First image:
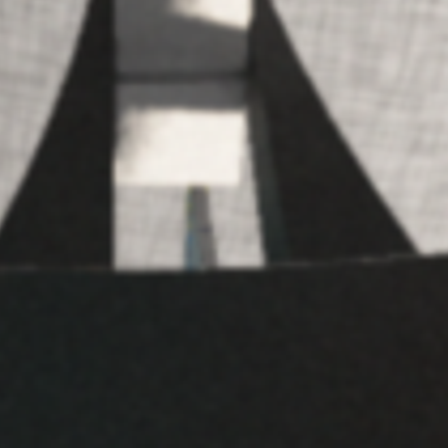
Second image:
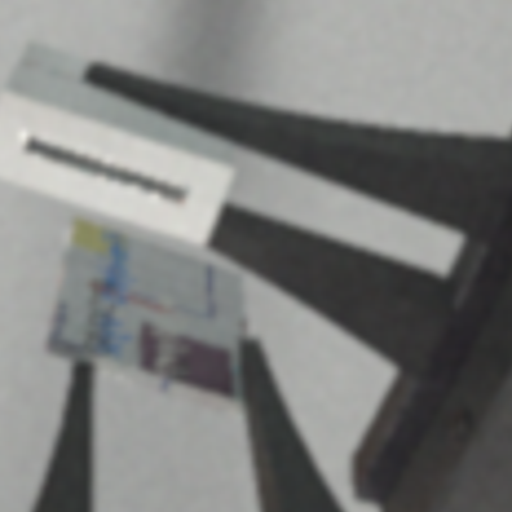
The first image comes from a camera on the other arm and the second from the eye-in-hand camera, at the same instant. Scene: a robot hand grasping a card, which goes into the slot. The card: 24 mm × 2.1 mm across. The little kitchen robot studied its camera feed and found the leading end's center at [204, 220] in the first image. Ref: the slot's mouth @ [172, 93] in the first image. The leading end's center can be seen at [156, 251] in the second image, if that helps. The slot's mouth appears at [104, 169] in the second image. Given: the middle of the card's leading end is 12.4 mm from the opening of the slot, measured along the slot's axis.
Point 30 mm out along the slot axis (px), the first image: [167, 266]
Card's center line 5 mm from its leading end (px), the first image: [202, 250]
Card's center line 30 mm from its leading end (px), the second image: [151, 371]
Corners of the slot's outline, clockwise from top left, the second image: [26, 135], [187, 189], [182, 203], [21, 149]
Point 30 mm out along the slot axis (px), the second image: [81, 264]
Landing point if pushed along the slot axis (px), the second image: [160, 213]
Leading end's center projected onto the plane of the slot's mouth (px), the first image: [208, 142]
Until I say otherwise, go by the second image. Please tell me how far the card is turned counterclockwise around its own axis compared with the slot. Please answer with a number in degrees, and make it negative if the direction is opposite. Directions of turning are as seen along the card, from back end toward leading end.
-2.2
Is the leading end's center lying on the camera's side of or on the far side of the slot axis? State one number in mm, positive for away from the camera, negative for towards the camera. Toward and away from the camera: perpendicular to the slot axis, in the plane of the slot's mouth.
5.3
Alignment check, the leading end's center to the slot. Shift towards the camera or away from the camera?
Towards
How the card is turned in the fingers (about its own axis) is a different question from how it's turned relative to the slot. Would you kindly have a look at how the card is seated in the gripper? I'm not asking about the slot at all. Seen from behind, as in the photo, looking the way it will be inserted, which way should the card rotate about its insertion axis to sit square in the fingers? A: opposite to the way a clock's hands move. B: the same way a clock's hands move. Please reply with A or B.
A
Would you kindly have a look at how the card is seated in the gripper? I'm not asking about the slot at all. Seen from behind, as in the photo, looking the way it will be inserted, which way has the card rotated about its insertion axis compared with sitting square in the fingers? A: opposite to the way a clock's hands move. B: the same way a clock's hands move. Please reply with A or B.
B
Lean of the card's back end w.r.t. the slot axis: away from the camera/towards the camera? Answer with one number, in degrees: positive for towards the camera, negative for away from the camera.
-0.1
